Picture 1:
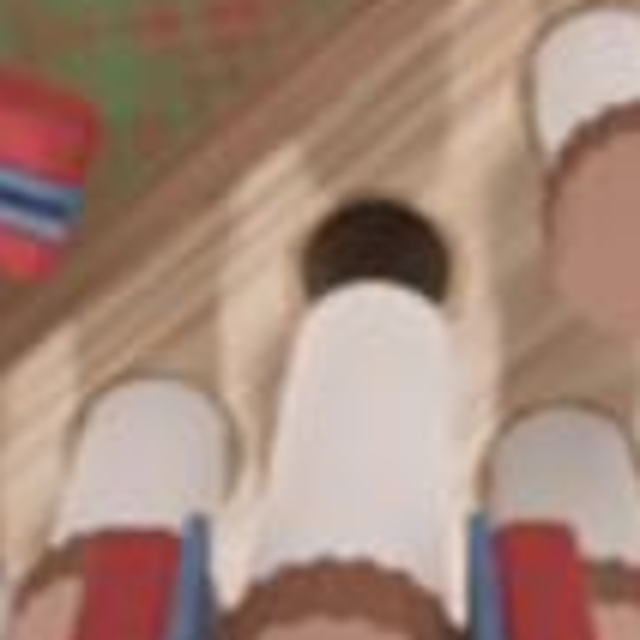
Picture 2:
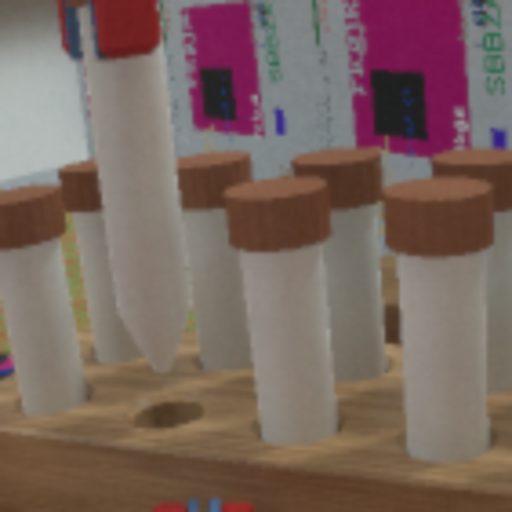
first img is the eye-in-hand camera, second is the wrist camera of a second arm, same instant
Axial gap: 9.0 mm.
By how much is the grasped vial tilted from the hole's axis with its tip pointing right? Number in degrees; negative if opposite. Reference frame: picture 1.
2.5
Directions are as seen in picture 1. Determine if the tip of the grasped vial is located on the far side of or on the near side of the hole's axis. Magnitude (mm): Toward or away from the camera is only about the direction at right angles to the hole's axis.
Far side, 1 mm
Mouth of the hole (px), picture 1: [376, 276]
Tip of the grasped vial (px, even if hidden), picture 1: [380, 311]
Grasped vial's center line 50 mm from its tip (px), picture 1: [356, 525]
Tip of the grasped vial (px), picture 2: [163, 369]
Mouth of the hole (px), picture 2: [167, 409]
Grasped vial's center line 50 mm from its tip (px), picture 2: [132, 129]
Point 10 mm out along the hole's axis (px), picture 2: [160, 365]
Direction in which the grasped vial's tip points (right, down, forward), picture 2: [0.07, 0.89, 0.45]
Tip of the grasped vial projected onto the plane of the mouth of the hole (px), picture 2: [169, 408]
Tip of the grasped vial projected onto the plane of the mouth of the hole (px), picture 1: [379, 281]
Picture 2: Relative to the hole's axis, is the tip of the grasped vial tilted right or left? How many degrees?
Left, 0.7 degrees
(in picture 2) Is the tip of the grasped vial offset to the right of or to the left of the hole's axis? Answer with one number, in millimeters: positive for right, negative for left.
0
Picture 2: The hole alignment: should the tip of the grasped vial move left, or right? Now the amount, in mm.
0 mm
